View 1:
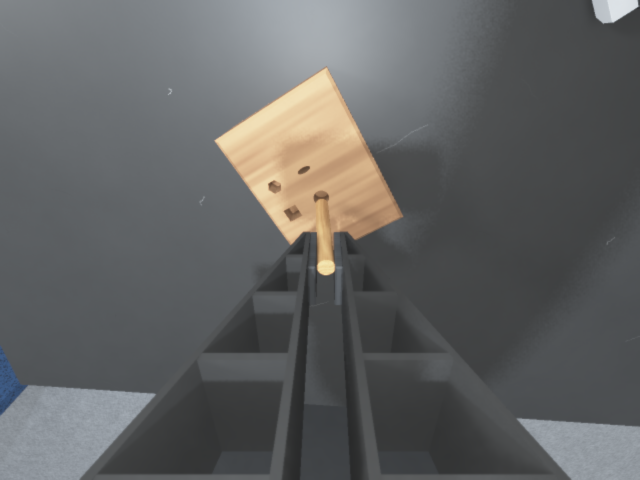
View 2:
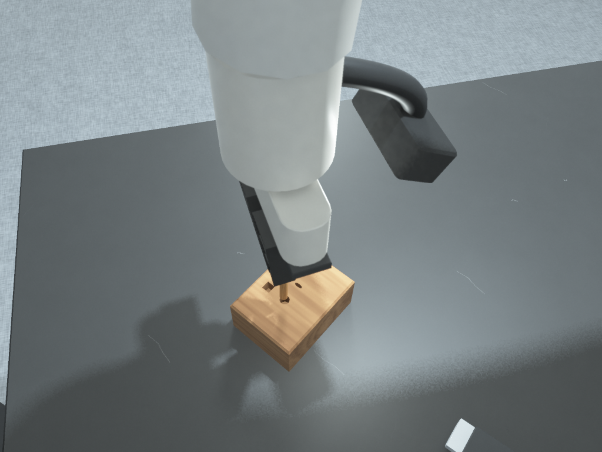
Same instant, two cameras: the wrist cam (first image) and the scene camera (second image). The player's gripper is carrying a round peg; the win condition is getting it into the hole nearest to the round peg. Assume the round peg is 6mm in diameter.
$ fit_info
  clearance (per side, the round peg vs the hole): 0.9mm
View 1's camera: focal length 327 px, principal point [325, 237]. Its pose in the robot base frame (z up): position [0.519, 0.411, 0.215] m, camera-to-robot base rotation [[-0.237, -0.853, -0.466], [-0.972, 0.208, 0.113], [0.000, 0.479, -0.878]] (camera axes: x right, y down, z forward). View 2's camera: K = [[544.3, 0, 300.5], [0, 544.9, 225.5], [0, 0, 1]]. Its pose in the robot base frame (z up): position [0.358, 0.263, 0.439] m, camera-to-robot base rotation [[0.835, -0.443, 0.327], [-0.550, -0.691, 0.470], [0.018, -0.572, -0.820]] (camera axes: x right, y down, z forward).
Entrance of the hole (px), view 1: [321, 197]
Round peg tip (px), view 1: [321, 204]
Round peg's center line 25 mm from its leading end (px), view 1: [323, 228]
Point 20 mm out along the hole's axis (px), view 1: [320, 214]
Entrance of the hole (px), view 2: [284, 299]
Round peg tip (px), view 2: [283, 296]
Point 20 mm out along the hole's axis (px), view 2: [284, 287]
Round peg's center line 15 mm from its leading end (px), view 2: [283, 287]
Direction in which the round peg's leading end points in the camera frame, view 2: [-0.03, 0.54, 0.84]
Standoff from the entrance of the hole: 6.6 mm
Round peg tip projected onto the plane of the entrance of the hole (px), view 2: [283, 300]
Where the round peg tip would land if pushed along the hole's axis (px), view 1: [322, 199]
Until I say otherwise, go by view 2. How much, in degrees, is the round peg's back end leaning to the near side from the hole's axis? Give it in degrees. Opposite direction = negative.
1.9
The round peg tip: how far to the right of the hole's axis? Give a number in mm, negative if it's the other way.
-0.7
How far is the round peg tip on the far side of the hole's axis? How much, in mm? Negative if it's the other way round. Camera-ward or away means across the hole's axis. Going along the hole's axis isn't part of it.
-0.6
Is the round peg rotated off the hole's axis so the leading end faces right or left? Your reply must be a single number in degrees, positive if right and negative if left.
-0.9
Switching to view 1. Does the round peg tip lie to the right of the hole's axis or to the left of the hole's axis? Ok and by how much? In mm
Right, 0.4 mm
